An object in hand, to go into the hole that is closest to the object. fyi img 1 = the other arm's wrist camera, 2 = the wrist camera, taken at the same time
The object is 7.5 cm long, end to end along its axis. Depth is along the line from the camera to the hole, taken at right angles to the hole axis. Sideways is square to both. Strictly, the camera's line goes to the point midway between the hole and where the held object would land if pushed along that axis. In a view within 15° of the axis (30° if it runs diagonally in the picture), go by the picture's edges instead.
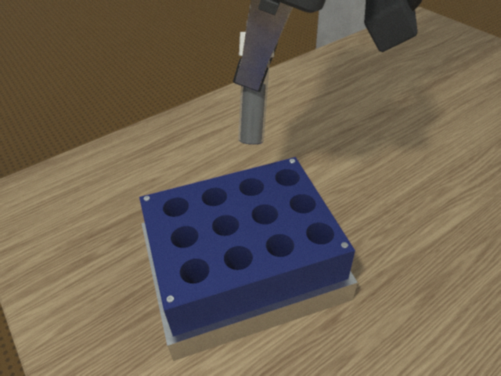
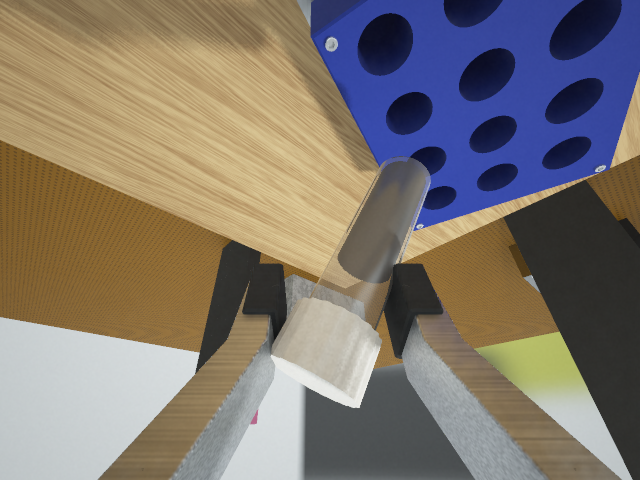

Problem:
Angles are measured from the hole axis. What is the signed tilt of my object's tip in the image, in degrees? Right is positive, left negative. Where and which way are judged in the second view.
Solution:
23°
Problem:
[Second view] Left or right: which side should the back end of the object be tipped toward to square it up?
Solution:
Right
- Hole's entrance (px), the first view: (251,186)
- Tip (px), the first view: (250,141)
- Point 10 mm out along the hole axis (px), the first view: (251,177)
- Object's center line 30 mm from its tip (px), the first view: (253,100)
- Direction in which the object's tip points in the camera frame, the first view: [-0.06, 0.94, 0.34]
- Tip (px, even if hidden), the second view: (404,177)
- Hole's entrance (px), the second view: (408,114)
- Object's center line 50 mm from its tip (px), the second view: (352,290)
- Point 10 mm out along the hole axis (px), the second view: (413,128)
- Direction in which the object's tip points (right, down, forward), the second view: [0.44, -0.74, 0.51]
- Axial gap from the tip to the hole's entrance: 38.2 mm
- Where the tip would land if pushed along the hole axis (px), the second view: (388,117)
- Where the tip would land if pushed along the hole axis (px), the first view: (252,179)
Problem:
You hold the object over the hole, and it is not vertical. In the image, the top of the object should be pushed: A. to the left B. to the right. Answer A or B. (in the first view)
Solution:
A
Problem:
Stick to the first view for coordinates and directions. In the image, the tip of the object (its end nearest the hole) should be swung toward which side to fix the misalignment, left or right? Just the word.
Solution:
right
